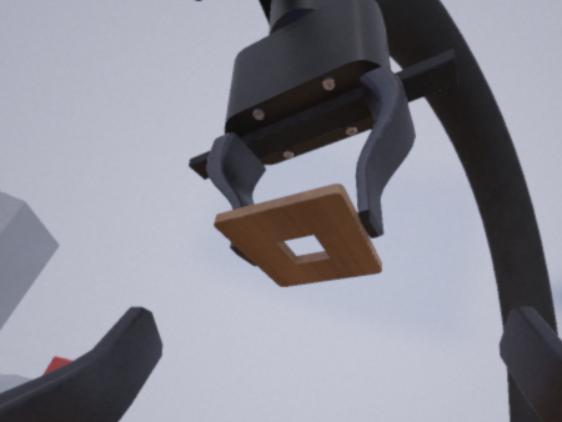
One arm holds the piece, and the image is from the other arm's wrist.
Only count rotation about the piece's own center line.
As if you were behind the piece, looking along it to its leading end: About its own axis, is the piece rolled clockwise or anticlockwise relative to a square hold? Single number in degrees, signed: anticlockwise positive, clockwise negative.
2
